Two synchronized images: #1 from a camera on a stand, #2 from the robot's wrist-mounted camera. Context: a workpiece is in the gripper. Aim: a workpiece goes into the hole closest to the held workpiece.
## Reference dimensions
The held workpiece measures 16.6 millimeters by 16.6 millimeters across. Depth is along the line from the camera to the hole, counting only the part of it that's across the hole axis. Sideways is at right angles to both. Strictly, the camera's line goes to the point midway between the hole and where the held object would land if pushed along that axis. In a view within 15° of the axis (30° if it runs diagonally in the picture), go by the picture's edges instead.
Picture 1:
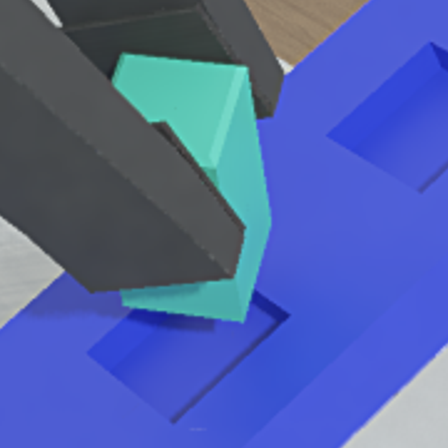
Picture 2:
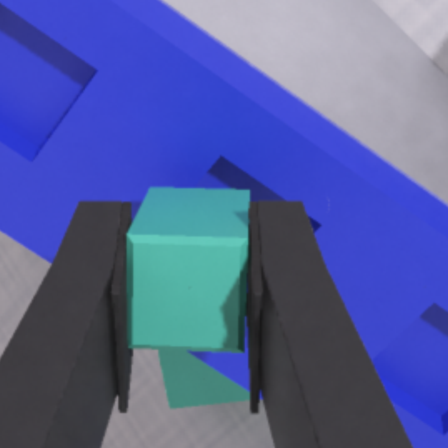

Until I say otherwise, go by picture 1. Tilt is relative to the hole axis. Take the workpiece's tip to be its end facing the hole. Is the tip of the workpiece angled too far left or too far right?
Too far left

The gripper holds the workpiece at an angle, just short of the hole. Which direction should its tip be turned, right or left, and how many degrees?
Right, 11 degrees

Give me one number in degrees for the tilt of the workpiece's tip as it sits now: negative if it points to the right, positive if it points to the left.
+11°

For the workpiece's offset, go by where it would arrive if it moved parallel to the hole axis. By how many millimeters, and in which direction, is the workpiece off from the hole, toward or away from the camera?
2.1 mm away from the camera

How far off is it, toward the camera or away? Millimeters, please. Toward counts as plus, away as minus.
-2.1 mm

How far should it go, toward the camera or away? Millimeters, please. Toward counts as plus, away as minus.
+2.1 mm

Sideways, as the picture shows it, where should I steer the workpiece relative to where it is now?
Further left

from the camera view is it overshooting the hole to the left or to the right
to the right

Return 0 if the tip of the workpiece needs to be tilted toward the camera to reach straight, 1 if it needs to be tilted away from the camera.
0

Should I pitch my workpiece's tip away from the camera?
No.

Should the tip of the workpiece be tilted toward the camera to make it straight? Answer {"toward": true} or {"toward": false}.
{"toward": true}

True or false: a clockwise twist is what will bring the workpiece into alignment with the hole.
True

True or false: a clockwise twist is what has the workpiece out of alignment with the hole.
False
